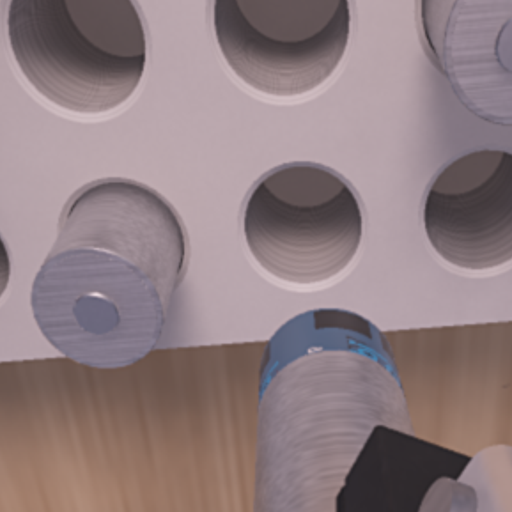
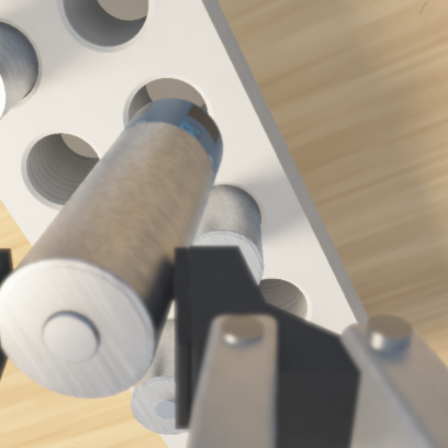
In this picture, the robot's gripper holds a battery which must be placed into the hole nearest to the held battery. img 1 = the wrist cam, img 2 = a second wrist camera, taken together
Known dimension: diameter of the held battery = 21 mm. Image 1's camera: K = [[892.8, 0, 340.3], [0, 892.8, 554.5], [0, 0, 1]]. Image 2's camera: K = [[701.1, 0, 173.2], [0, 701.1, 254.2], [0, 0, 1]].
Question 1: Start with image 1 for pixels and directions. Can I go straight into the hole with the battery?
Not yet. Swing the battery's rear end 6° away from the camera, pivoting on its leading end. Shift the battery 4.1 mm left and 6.8 mm toward the camera. Then push it straight in.
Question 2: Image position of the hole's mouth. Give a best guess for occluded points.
(303, 229)
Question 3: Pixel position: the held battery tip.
(327, 373)
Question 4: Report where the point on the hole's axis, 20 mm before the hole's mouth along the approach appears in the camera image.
(302, 275)
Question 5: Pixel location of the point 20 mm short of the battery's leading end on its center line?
(334, 432)
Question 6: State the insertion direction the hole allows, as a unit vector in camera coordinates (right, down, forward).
[-0.02, -0.65, 0.76]
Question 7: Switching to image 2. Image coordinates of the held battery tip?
(174, 146)
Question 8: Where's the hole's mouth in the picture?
(168, 119)
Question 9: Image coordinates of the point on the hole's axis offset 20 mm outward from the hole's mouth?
(161, 143)
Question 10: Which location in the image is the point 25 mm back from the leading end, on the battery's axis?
(149, 192)
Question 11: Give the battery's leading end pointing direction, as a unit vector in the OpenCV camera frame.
[0.18, -0.47, 0.87]
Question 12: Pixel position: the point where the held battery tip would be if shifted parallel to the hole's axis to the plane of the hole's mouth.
(185, 96)
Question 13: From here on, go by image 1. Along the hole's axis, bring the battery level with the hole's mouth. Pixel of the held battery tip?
(325, 265)
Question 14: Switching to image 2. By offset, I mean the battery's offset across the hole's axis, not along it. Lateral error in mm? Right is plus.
3.0 mm
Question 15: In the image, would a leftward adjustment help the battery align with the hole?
Yes
